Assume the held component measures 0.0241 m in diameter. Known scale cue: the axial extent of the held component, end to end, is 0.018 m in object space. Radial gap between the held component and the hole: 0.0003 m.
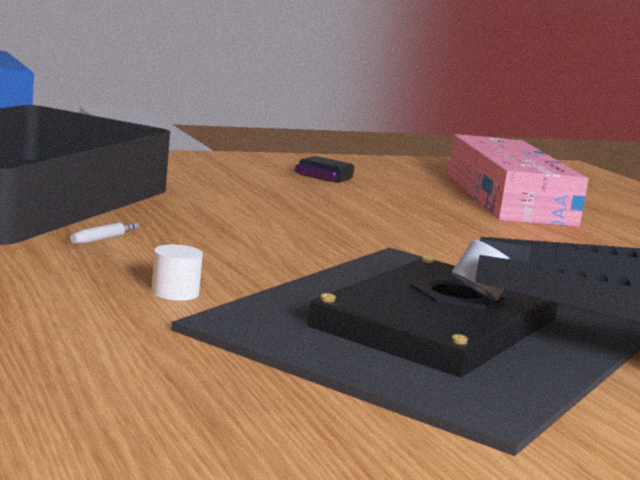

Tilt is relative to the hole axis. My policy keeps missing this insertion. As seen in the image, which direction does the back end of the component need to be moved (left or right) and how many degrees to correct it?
Left, 22 degrees
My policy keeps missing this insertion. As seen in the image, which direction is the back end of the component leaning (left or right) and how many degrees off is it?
Right, 22 degrees
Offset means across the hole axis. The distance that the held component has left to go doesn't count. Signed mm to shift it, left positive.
7.0 mm
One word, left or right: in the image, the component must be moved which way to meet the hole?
left
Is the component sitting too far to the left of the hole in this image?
No
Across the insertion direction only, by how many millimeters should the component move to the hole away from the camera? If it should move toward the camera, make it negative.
+12.8 mm
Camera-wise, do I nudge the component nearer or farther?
farther
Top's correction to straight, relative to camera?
23° toward the camera.
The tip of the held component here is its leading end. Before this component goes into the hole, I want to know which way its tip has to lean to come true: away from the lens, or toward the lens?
Away from the lens
